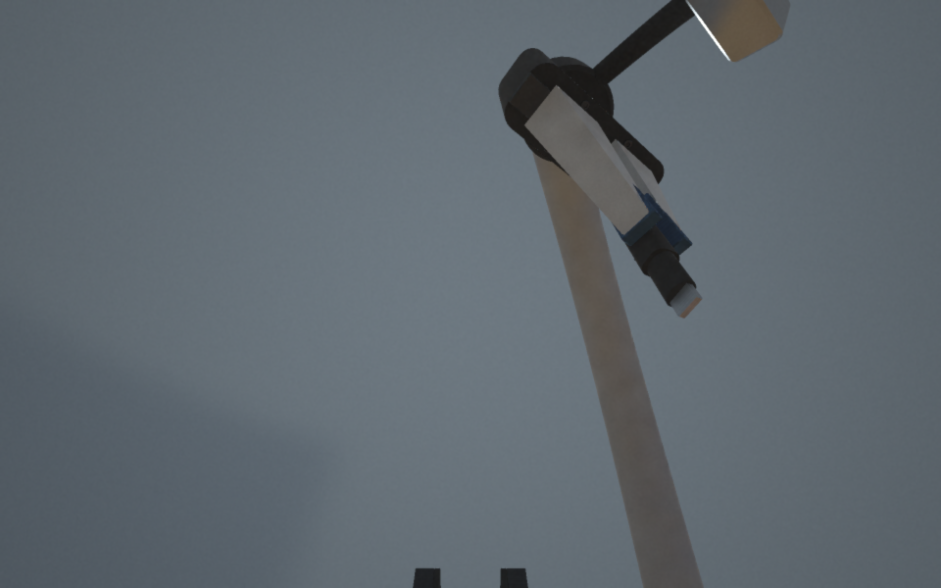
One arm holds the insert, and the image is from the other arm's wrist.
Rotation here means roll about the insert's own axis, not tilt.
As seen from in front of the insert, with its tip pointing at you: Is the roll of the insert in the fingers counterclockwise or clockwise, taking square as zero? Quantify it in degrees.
Counterclockwise, 15°
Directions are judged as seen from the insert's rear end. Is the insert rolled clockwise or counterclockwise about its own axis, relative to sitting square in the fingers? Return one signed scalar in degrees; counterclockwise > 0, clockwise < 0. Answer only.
-15
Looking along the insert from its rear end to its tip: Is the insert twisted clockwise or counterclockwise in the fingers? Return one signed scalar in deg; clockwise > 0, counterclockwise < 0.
15
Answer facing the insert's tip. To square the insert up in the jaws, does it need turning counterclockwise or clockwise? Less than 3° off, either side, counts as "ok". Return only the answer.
Clockwise
